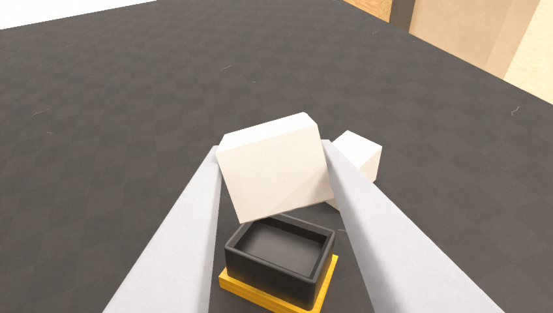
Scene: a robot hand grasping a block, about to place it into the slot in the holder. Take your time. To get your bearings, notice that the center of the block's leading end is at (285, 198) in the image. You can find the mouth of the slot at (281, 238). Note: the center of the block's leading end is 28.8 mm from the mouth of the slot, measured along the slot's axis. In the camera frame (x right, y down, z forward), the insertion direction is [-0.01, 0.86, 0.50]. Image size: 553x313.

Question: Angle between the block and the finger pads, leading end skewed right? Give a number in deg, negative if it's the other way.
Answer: 13

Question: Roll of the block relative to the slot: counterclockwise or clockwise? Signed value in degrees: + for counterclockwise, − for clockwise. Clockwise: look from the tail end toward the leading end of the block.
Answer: 30

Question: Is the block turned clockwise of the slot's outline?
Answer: No.

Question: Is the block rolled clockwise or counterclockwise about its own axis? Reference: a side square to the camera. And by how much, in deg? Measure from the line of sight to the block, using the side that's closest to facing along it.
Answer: 2° clockwise

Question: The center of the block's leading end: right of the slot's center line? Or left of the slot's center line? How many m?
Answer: 0.001 m right

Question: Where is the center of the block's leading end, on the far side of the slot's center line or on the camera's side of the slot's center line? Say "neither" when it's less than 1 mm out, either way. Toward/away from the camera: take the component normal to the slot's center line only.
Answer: camera's side

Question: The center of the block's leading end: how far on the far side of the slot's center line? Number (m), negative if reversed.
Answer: -0.007

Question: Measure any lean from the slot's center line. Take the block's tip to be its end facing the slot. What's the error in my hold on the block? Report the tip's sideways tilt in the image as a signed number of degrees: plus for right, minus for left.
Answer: 17°

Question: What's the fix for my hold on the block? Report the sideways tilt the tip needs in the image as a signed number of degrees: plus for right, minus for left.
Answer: -17°

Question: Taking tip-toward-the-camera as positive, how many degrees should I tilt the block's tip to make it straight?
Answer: -12 degrees

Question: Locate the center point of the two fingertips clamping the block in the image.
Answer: (271, 148)

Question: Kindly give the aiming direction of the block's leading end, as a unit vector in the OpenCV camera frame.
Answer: [0.27, 0.92, 0.29]

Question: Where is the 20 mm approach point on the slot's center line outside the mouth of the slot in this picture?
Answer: (282, 204)

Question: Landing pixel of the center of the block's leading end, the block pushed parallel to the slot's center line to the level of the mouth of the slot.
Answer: (283, 250)
